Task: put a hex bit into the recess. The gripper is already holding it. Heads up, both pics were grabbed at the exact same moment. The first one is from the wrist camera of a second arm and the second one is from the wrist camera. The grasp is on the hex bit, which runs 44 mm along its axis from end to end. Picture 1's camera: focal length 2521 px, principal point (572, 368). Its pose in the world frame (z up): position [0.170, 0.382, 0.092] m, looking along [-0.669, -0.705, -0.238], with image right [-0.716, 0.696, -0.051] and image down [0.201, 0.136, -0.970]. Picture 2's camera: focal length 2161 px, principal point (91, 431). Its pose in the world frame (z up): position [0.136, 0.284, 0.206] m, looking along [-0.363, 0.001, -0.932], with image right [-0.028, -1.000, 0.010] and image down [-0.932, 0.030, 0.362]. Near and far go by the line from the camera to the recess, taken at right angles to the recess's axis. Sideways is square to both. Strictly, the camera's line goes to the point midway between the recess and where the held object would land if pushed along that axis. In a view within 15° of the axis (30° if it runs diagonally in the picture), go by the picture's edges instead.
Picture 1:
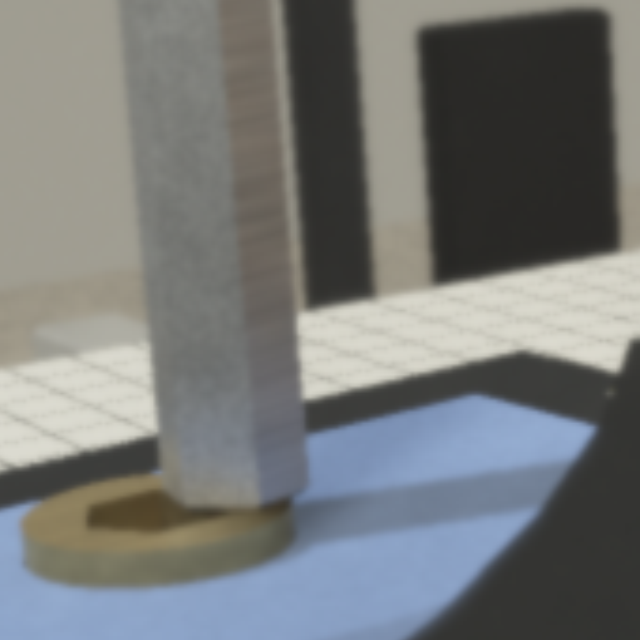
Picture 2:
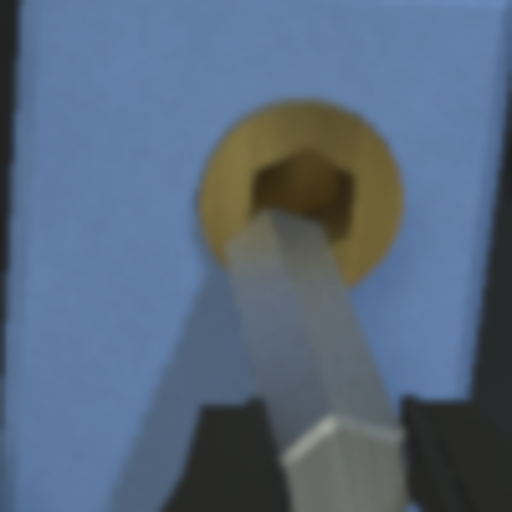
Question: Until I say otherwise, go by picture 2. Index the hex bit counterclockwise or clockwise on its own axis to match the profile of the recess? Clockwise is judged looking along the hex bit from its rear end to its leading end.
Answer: Clockwise
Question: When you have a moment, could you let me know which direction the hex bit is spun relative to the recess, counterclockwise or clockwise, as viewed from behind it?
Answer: Counterclockwise
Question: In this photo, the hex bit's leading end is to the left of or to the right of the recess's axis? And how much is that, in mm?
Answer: Left, 3.1 mm
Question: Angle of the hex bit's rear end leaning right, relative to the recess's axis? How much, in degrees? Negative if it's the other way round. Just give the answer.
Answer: 0
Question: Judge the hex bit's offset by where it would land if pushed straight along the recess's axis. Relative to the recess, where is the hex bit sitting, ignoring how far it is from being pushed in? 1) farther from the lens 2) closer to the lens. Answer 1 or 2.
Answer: 1
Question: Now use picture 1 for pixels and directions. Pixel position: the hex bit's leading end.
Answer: (237, 495)
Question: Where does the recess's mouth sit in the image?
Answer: (157, 510)
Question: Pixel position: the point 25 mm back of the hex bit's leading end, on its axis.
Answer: (198, 51)
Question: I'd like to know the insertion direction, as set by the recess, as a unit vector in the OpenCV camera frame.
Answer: [0.05, 0.97, 0.24]
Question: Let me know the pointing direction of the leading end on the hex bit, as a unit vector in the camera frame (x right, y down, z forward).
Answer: [0.05, 0.97, 0.24]
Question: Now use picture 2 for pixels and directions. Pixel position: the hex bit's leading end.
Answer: (276, 259)
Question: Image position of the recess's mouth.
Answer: (302, 204)
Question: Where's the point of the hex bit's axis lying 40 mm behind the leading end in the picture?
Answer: (339, 461)
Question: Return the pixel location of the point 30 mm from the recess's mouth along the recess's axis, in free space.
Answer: (352, 334)
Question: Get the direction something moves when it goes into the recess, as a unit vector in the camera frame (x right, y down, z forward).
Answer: [-0.01, -0.36, 0.93]
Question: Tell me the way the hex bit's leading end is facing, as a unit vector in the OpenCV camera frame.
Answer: [-0.01, -0.36, 0.93]
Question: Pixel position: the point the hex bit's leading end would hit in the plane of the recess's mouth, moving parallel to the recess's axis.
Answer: (276, 259)
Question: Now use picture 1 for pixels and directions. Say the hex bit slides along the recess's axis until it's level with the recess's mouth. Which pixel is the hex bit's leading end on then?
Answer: (237, 498)
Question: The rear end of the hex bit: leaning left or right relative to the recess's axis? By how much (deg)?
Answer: 0°
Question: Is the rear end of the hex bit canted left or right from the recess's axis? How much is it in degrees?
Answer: 0°
